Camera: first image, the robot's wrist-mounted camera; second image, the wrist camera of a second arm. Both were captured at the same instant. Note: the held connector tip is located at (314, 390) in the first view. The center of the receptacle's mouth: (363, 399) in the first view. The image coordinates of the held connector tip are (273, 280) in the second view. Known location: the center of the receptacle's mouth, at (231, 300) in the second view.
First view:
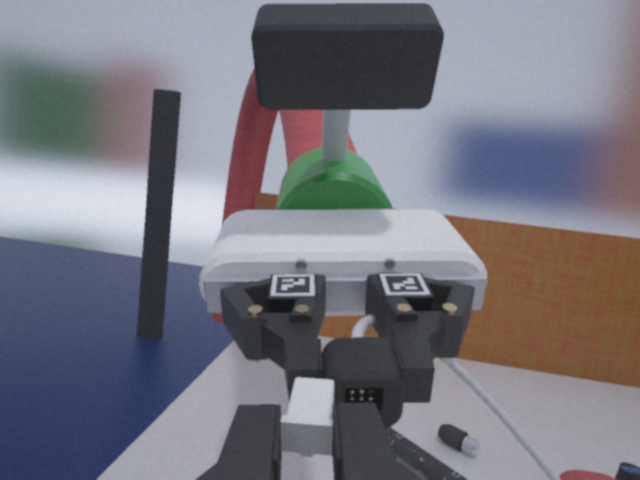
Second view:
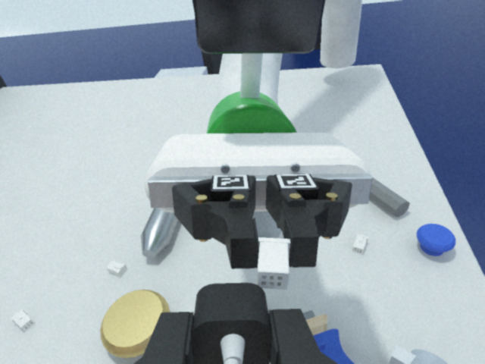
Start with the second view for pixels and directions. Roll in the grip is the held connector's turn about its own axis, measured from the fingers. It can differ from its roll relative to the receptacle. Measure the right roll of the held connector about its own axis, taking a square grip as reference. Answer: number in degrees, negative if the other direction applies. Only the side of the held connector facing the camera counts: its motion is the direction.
0
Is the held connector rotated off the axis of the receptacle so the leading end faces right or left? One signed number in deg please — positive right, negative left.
-8
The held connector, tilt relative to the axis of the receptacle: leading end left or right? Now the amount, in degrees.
8° left
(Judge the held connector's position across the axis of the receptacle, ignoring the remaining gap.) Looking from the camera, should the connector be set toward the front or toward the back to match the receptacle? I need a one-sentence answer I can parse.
It should be set toward the back.
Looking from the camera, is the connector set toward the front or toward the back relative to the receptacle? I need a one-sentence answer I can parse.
It is set toward the front.
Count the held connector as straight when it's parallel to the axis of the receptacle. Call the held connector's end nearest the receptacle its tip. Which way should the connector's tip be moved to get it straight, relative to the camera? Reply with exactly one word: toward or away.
toward
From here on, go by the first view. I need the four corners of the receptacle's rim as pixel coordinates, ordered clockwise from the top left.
(345, 388), (384, 387), (382, 410), (344, 411)
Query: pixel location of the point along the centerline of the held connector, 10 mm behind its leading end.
(309, 418)
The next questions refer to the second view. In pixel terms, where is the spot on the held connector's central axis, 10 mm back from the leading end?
(273, 259)
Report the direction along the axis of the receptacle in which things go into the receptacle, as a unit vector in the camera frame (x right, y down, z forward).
[0.03, 0.39, -0.92]
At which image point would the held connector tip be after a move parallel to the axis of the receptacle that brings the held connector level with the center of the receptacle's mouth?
(274, 285)
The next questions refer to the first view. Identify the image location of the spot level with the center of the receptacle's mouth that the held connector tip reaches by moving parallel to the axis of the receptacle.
(314, 384)
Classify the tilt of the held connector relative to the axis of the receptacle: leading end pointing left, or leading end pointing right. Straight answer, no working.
Right
